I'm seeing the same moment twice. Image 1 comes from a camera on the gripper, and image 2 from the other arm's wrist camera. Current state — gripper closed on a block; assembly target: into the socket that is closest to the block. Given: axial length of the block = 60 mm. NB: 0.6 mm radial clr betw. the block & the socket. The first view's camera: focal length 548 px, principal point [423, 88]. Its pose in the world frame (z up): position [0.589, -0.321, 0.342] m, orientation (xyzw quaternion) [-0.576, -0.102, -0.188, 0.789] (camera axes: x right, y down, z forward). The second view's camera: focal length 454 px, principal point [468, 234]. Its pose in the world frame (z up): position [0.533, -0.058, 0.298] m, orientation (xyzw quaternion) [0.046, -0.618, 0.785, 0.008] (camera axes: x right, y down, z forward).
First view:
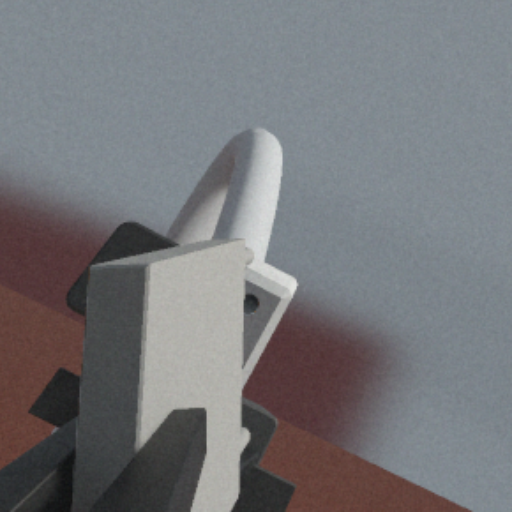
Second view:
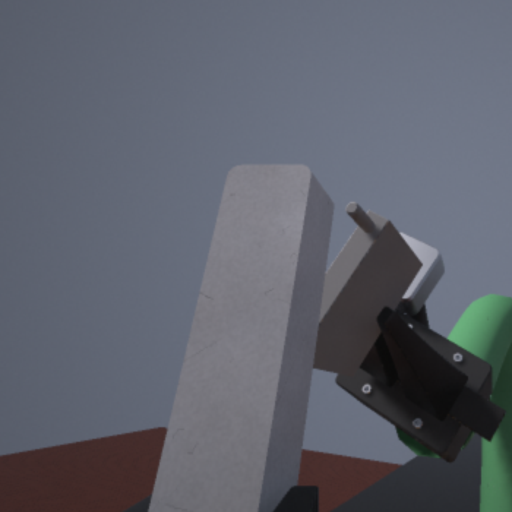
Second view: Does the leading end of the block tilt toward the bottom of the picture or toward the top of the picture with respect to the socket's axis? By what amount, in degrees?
up, 1 degree

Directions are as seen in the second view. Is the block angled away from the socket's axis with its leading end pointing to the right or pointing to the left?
left

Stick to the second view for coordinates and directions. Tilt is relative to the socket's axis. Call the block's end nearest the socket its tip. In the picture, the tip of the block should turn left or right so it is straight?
right

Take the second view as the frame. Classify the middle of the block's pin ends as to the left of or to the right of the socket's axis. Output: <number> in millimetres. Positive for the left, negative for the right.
4.2

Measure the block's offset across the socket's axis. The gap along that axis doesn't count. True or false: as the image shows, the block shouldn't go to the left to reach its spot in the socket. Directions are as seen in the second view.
True

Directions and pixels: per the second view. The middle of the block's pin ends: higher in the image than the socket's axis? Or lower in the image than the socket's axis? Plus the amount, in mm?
higher, 16.9 mm

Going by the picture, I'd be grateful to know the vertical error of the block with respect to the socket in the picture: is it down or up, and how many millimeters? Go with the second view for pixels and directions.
Up, 16.9 mm

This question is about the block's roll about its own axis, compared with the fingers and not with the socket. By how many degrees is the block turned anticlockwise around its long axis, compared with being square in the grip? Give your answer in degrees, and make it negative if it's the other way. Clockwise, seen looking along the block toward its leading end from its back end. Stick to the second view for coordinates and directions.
0

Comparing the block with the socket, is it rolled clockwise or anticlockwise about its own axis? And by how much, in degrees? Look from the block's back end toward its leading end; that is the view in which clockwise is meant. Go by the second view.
anticlockwise, 30 degrees

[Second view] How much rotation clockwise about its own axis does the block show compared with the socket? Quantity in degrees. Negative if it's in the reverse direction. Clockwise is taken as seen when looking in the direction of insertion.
-30
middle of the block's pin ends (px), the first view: [244, 343]
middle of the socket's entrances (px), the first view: [208, 374]
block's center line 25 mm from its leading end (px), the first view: [205, 378]
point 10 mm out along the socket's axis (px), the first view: [198, 390]
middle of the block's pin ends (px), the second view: [310, 267]
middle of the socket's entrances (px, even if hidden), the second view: [288, 316]
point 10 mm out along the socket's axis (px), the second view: [305, 324]
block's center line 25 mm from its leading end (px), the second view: [346, 290]
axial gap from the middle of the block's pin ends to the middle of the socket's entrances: 18.6 mm
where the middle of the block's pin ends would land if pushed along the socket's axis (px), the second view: [281, 242]
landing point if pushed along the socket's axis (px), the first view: [257, 321]

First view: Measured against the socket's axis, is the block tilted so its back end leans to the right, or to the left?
left

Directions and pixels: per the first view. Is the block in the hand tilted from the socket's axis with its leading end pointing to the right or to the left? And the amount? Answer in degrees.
right, 6 degrees

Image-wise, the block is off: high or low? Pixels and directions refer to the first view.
High

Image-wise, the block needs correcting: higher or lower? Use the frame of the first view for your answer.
Lower
